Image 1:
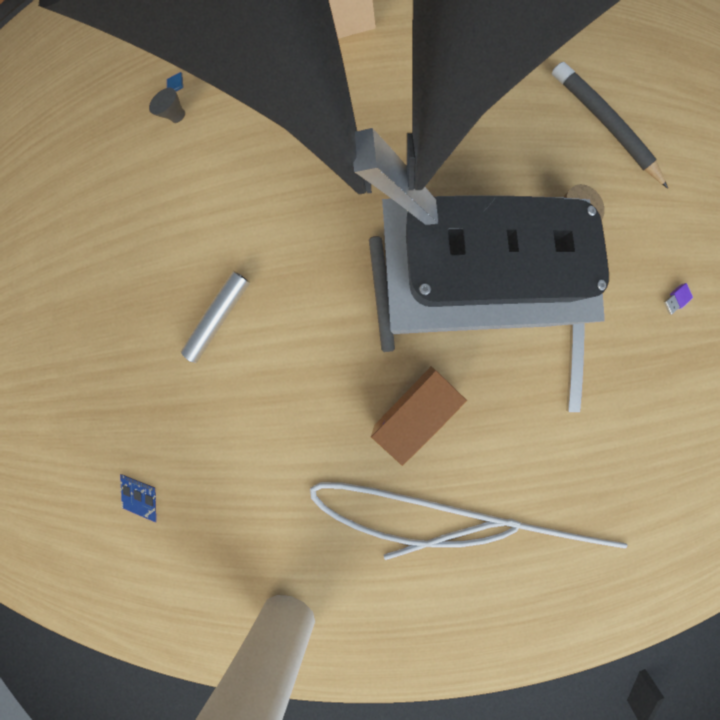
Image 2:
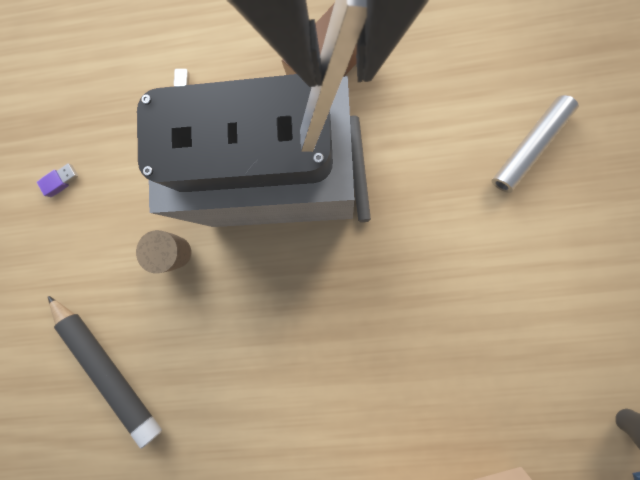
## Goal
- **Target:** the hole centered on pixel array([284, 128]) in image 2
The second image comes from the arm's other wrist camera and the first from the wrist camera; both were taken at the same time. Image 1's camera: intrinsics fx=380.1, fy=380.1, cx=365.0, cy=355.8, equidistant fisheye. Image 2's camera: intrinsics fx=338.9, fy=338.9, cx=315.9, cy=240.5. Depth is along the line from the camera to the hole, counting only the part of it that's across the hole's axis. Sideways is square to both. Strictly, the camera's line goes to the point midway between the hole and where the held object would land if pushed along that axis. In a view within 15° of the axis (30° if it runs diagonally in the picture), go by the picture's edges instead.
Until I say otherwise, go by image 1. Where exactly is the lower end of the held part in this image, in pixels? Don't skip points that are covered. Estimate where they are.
[430, 211]
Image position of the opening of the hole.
[456, 241]
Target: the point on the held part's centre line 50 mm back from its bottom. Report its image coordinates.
[394, 177]
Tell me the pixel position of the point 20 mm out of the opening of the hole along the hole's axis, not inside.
[464, 227]
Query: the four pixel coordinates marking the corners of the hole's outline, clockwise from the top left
[447, 228], [463, 228], [465, 254], [450, 254]
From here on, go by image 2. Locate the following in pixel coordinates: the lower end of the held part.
[306, 140]
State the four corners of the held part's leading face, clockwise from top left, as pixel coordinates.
[300, 129], [312, 129], [313, 151], [301, 151]
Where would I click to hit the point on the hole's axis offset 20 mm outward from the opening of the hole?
[275, 109]
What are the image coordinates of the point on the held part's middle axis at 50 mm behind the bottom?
[333, 59]
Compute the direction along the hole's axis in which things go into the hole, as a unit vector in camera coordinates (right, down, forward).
[0.10, 0.05, 0.99]
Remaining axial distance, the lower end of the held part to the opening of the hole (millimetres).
10 mm
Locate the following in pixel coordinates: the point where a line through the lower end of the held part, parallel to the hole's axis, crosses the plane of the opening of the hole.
[309, 148]
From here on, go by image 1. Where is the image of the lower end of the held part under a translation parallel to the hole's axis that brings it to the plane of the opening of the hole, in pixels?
[428, 219]
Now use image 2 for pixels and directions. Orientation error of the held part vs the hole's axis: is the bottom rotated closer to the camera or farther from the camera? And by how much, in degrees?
0°
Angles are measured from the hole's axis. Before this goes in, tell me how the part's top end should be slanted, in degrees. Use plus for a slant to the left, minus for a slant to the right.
+18°
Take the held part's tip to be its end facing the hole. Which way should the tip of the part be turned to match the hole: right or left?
Right
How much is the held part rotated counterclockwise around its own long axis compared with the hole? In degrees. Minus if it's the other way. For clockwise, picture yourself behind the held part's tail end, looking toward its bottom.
0
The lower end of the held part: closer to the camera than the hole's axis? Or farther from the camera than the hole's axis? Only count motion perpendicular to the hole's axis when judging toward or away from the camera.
Closer
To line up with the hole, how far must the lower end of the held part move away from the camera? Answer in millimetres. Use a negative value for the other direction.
+13
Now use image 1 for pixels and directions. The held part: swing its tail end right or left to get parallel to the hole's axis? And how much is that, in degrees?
Right, 12°
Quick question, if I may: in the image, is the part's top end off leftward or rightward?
It is off 12° leftward.
